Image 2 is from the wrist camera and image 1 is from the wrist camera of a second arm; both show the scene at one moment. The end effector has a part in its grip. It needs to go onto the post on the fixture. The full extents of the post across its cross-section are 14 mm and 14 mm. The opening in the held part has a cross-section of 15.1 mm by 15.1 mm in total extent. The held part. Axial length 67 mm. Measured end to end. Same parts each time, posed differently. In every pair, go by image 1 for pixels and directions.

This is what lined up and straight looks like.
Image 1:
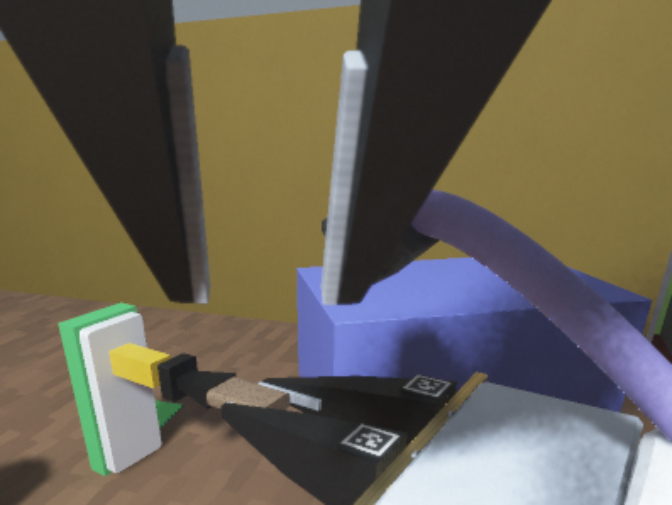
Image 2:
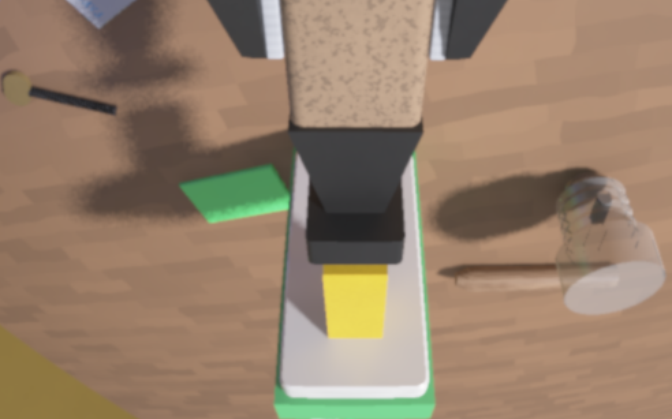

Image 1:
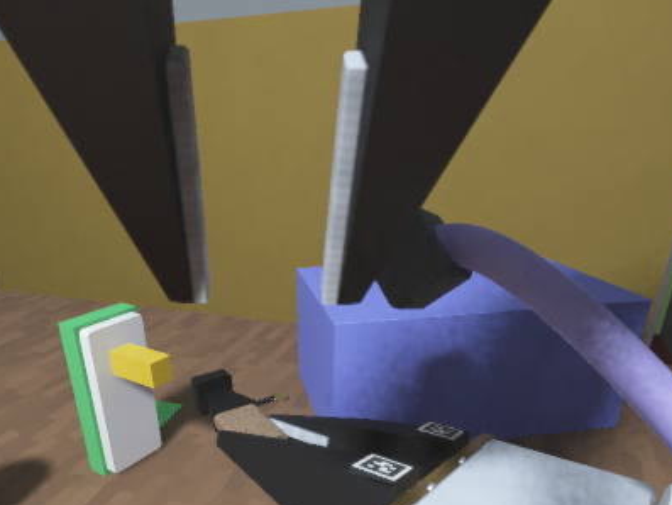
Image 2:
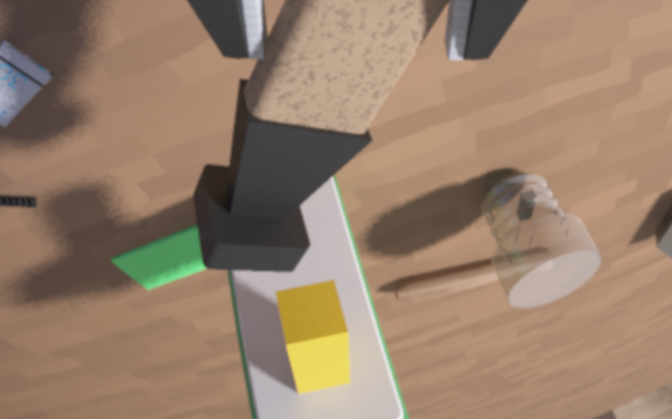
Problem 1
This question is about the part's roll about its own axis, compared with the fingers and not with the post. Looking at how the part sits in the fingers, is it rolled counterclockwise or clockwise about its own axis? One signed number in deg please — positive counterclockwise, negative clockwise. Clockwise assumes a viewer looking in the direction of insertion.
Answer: 17.5

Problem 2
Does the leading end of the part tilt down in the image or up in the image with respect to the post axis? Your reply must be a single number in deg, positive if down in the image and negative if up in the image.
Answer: -14.5

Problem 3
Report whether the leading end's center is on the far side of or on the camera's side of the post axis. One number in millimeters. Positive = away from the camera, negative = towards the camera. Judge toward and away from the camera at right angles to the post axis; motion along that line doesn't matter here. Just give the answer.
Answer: 13.9

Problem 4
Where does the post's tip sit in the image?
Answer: (162, 371)

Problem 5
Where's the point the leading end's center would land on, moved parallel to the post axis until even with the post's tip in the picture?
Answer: (178, 379)

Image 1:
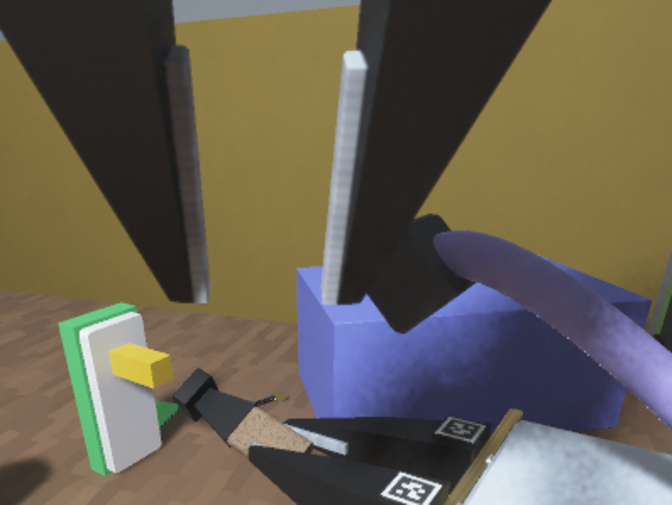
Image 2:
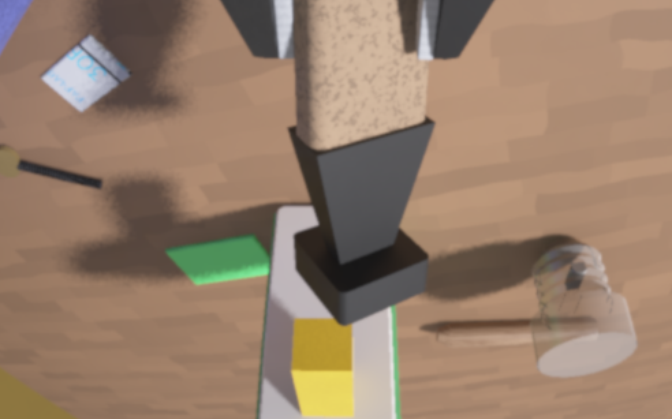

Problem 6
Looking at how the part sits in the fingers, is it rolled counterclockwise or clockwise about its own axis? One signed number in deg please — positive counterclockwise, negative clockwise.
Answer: 31.2

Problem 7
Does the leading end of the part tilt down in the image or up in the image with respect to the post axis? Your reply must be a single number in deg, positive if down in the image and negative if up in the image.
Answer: -13.1

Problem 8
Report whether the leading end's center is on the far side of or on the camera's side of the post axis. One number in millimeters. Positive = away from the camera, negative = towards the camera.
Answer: -7.0

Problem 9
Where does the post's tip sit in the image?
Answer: (162, 371)

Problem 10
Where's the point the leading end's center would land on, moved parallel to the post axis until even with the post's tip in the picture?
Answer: (149, 377)

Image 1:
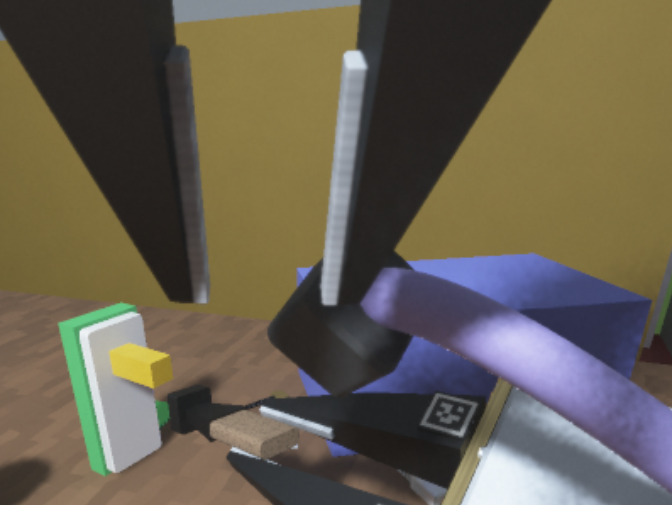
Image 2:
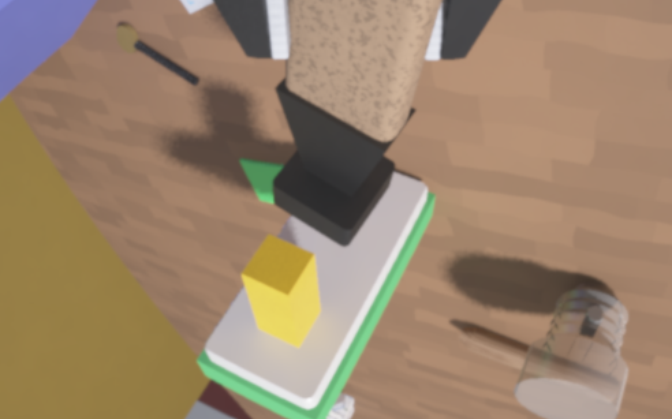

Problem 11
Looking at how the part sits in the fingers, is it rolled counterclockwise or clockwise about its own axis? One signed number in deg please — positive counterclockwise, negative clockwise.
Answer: -31.6

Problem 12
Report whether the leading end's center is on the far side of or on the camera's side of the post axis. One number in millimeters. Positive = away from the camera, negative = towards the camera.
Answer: -7.2

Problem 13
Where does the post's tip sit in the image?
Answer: (162, 371)

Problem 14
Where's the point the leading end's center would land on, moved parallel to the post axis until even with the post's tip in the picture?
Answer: (144, 392)

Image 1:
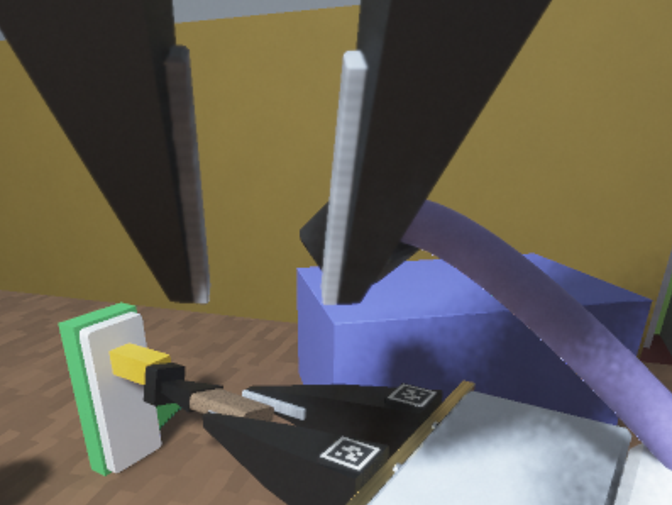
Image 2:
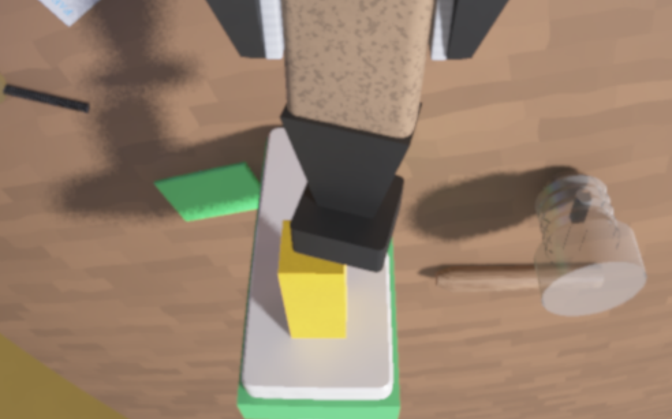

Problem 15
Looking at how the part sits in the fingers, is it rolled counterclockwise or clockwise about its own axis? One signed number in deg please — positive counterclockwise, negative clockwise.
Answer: -15.2

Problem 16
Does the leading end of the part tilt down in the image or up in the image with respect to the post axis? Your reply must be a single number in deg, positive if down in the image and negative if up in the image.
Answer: -0.9

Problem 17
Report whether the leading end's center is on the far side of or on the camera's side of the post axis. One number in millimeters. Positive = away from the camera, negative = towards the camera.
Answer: -5.7

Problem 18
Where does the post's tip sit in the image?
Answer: (162, 371)

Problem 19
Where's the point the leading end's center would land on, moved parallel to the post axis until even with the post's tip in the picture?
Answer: (151, 379)
